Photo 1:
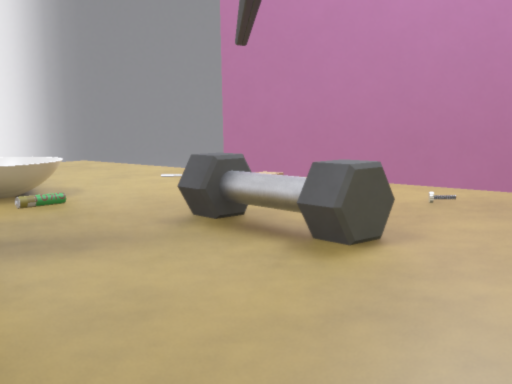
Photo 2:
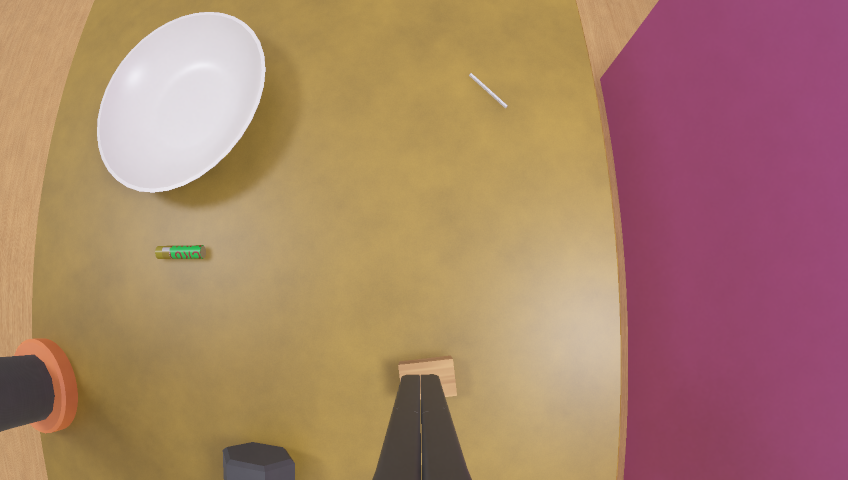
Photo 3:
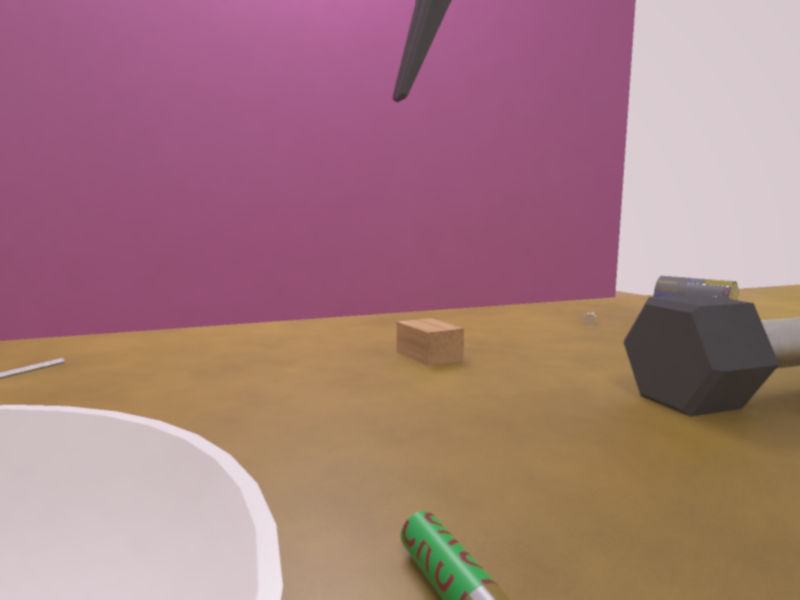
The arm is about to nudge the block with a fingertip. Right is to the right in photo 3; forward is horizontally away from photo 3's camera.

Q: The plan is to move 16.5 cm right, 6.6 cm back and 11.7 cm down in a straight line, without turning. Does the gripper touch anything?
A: Yes.
